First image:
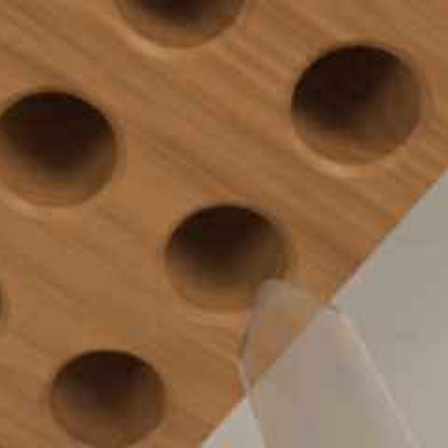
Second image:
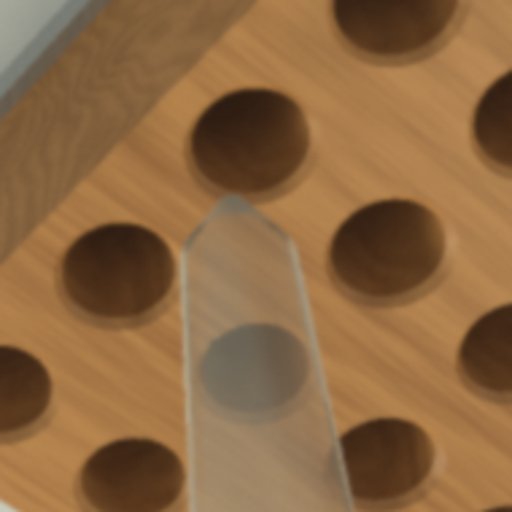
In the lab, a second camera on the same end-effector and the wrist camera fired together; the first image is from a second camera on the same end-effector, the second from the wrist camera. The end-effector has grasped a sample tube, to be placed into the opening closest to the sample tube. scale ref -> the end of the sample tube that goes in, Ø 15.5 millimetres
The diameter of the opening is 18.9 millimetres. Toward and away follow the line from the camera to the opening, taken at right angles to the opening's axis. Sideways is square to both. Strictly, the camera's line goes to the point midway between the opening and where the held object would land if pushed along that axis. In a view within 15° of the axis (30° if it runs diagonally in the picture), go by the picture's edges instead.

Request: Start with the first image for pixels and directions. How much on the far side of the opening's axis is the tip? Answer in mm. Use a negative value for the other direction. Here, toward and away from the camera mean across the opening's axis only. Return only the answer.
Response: -2.7
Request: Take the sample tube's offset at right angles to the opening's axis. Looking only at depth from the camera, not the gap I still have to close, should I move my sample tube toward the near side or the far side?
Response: Toward the far side.
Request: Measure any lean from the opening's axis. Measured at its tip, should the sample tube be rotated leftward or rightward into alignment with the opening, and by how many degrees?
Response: Rightward, 9°
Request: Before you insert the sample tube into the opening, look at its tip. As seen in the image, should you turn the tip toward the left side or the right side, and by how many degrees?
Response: The right side, 9 degrees
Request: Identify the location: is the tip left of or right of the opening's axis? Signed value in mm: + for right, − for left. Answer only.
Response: 6.0
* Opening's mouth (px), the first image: (226, 265)
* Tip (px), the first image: (271, 291)
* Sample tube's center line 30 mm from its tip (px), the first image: (334, 438)
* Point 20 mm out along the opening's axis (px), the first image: (233, 347)
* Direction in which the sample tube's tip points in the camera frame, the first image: [-0.16, -0.30, 0.94]
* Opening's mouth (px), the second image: (252, 145)
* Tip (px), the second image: (231, 206)
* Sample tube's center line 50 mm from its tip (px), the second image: (266, 482)
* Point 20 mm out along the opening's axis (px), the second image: (288, 218)
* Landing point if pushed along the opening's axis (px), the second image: (214, 163)
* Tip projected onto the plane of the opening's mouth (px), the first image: (264, 245)
